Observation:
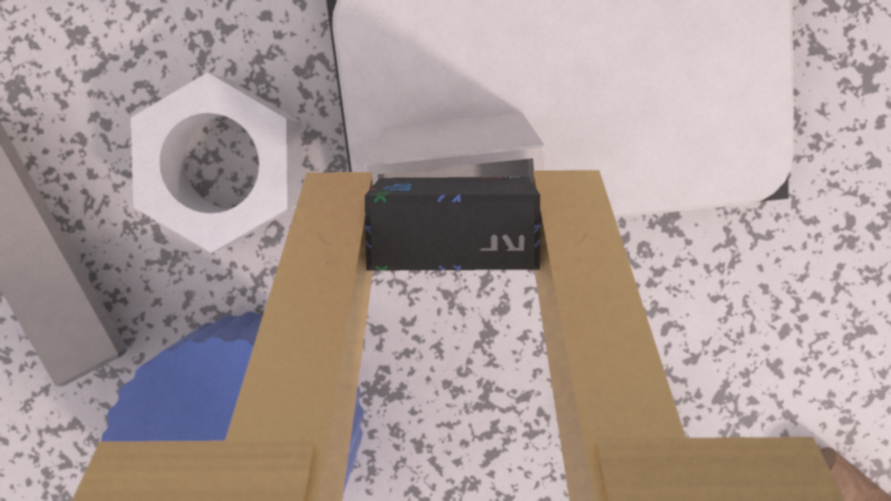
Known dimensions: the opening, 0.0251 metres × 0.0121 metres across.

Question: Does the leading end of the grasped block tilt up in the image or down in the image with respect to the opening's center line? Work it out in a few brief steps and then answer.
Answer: Leading end at [454, 208]
20 mm back along its center line: [452, 228]
If it were straight, that would be at [454, 239]
The difference has a component of 11.0 px up in the image
At about 7.13 px/mm, that's 11.0 / 7.13 = 1.5 mm
Its back end leans asin(1.5 / 20) = 4° that way, so its leading end points down in the image
=> down

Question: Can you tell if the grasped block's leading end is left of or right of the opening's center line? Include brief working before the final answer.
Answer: Leading end at [454, 208], opening at [458, 203]
Gap along the axis ≈ 4.1 mm
Pushed straight in, it lands at [454, 203]
Its miss has a component of 4.9 px left
Scale that way ≈ 6.18 px/mm
Offset = 4.9 / 6.18 = 0.8 mm
=> left

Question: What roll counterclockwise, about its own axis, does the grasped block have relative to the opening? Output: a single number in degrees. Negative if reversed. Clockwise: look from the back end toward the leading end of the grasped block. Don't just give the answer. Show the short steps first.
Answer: Across its leading end, its midline runs from [386, 209] to [522, 208]
Matched to the opening, that would run from [386, 215] to [522, 201]
So it's rolled about 5° clockwise
=> -5
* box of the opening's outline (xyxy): [377, 158, 539, 246]
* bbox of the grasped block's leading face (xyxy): [385, 181, 522, 235]
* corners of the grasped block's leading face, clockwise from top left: [385, 182], [522, 181], [522, 234], [386, 235]
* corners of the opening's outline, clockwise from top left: [377, 174], [533, 158], [539, 231], [386, 246]
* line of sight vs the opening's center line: 12°
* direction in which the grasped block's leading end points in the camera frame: [0.02, -0.18, 0.98]
